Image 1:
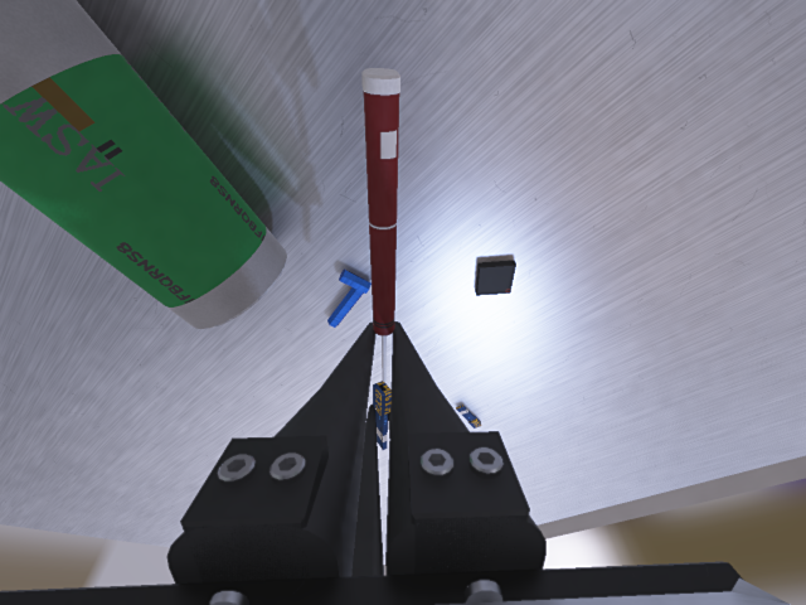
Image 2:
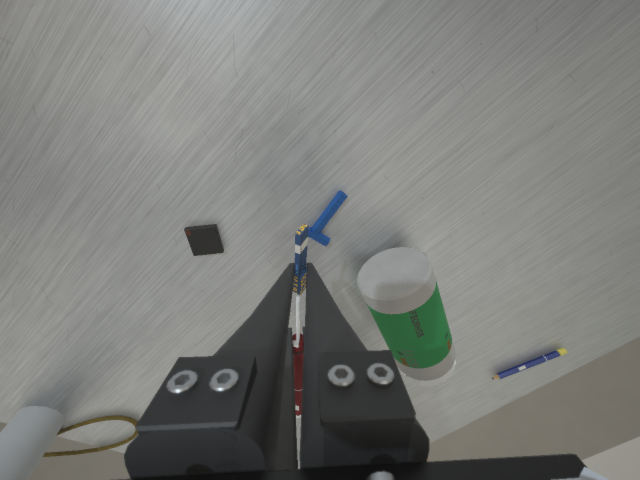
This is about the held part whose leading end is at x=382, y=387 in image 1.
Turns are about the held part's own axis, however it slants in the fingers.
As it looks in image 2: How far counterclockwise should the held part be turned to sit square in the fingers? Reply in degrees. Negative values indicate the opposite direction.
27
